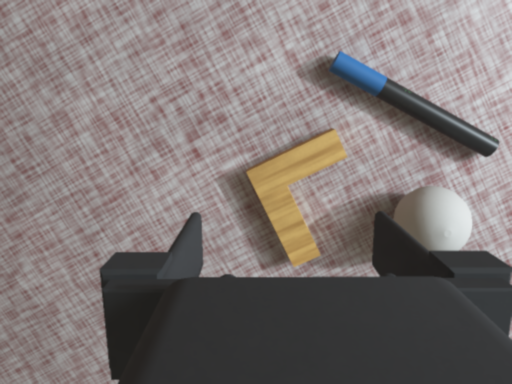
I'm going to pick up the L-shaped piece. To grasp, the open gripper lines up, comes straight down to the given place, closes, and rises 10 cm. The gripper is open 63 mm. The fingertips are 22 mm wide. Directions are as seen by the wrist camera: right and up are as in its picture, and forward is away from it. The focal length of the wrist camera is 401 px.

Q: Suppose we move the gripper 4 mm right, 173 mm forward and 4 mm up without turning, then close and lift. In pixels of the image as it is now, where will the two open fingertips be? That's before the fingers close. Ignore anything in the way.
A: (236, 209) and (315, 208)

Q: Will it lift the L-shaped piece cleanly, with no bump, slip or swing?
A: Yes

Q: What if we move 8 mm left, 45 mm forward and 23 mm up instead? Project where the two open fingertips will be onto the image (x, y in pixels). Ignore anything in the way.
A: (197, 182) and (327, 181)

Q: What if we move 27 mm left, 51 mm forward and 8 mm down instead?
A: (161, 244) and (287, 243)

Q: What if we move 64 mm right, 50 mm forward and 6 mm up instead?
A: (345, 215) and (472, 214)

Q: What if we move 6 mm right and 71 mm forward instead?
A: (230, 224) and (344, 223)
